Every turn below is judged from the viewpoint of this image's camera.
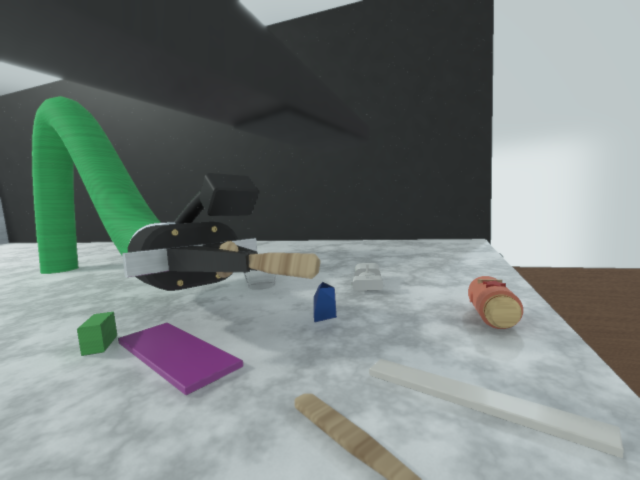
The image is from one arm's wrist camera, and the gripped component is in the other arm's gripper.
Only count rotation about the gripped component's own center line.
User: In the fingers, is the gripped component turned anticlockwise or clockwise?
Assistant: Clockwise
